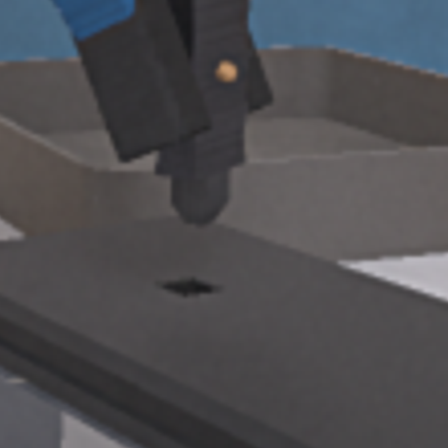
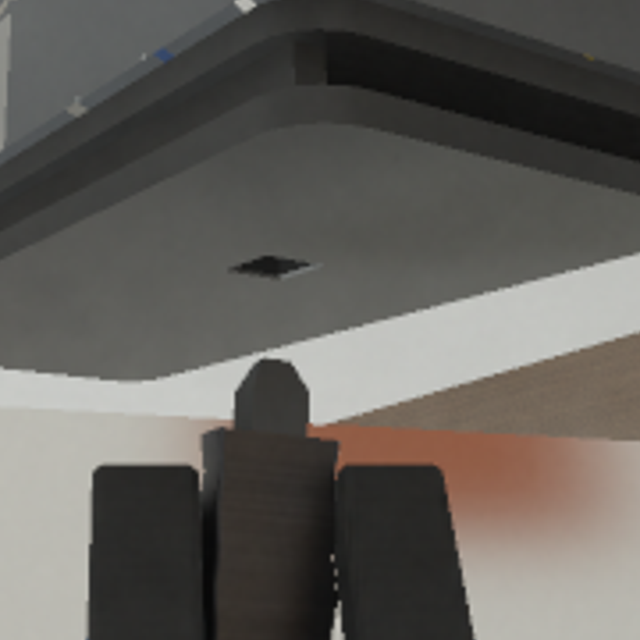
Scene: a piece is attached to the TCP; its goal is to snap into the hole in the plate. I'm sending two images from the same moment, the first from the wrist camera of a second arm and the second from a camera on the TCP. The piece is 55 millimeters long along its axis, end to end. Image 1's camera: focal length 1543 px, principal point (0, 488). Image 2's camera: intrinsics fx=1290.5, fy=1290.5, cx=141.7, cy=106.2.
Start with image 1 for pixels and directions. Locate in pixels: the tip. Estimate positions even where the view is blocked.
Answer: (199, 222)
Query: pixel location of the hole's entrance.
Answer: (189, 286)
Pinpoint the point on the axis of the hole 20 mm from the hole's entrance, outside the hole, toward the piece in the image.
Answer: (196, 137)
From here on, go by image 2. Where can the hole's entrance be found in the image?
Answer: (273, 268)
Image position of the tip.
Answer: (272, 361)
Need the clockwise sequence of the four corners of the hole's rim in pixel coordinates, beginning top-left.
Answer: (228, 270), (267, 256), (319, 265), (279, 278)
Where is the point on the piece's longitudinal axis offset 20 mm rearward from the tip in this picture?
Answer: (264, 580)
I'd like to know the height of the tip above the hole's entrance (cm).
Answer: 0.91 cm
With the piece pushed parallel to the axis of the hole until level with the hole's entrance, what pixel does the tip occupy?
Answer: (269, 270)
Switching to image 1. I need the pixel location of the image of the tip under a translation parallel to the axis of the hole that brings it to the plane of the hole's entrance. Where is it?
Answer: (196, 288)
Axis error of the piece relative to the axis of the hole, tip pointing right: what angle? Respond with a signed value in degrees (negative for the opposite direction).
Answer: 2
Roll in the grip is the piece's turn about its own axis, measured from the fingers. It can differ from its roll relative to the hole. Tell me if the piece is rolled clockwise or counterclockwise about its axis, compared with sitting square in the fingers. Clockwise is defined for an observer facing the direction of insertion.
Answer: Clockwise
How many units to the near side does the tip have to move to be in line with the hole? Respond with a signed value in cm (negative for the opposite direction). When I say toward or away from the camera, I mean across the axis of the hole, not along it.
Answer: -0.07
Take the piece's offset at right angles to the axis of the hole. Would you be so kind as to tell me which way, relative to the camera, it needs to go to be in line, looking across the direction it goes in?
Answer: Away from the camera
